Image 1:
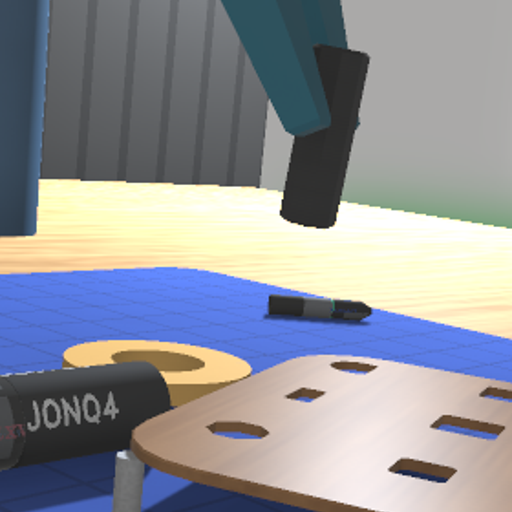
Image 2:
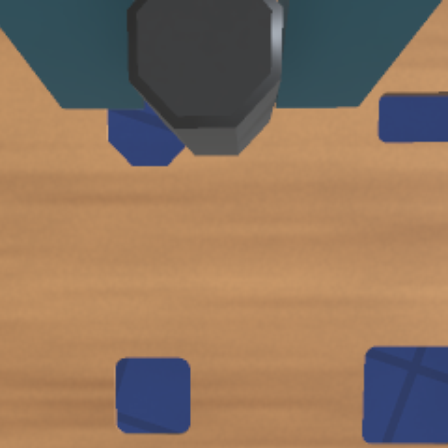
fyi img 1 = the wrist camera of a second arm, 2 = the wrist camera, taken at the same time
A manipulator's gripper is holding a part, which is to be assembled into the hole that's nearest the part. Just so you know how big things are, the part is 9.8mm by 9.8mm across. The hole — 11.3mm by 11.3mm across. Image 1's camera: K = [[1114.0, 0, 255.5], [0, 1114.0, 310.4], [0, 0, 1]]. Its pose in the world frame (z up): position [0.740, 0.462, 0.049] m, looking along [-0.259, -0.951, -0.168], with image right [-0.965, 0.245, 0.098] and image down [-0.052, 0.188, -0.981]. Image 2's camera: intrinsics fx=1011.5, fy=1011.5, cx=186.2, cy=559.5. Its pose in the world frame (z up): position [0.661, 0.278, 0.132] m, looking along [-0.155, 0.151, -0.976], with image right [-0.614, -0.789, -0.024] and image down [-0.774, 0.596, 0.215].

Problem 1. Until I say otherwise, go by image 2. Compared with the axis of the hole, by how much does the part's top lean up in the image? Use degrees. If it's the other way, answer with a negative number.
-6
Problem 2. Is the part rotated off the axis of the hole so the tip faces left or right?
Right
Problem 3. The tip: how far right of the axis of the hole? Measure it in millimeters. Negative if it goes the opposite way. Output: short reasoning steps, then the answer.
Tip at (216, 99), hole at (149, 119)
Gap along the axis ≈ 39.2 mm
Pushed straight in, it lands at (215, 168)
Its miss has a component of 65.9 px right
Scale that way ≈ 7.67 px/mm
Offset = 65.9 / 7.67 = 8.6 mm
=> +8.6
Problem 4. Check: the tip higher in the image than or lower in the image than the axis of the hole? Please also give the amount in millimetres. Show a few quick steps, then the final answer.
Tip at (216, 99), hole at (149, 119)
Gap along the axis ≈ 39.2 mm
Pushed straight in, it lands at (215, 168)
Its miss has a component of 49.0 px down in the image
Scale that way ≈ 8.17 px/mm
Offset = 49.0 / 8.17 = 6.0 mm
=> Lower, 6.0 mm
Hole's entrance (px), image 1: (238, 430)
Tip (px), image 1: (306, 223)
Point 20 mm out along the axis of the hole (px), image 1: (248, 325)
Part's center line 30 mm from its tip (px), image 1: (339, 60)
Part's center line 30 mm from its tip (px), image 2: (205, 48)
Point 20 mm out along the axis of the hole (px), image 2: (138, 81)
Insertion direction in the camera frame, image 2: [0.02, -0.21, 0.98]
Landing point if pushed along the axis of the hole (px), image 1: (284, 426)
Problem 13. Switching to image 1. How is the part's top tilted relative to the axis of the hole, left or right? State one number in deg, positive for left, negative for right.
-5
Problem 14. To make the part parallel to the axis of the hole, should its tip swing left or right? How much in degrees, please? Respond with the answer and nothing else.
Right, 5 degrees
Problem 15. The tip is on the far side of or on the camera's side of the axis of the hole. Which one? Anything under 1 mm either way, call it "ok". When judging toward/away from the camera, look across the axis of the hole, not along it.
Far side
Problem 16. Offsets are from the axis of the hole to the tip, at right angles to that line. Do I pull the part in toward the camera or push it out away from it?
Pull it in toward the camera, 5.8 mm.
